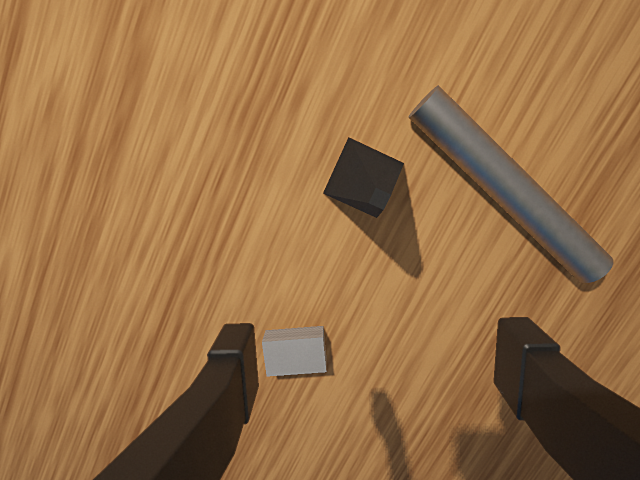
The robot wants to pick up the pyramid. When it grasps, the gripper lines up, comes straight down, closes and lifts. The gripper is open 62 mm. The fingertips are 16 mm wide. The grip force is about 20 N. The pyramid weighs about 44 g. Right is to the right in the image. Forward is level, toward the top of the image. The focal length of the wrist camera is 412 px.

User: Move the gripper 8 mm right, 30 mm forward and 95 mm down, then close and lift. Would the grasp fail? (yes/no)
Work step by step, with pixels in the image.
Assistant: Open fingertips: [307, 195] and [440, 190]
Their height above the table: 60 mm
Way in: clear.
The fingers overlap it by 28 mm from their tips.
Width at the pads: 21 mm
Once gripped, the pads press on it about 15° from head-on.
Weight: about 44 g
Center of mass: [366, 182], 1 mm horizontally from the middle of where it's gripped
The pads can hold that.
Answer: no

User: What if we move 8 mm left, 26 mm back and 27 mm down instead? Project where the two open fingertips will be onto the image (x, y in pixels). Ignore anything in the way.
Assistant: [249, 385] and [430, 381]

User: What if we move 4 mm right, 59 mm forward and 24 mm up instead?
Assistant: [244, 119] and [611, 105]

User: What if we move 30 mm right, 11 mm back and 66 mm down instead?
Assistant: [355, 300] and [503, 297]

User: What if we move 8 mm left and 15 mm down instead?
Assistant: [239, 329] and [447, 324]

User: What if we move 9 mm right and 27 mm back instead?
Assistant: [292, 445] and [518, 442]

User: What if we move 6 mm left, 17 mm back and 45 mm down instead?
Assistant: [263, 337] and [428, 333]

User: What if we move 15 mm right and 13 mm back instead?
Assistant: [312, 399] and [545, 395]

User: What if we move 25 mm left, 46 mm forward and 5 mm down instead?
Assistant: [153, 180] and [402, 171]
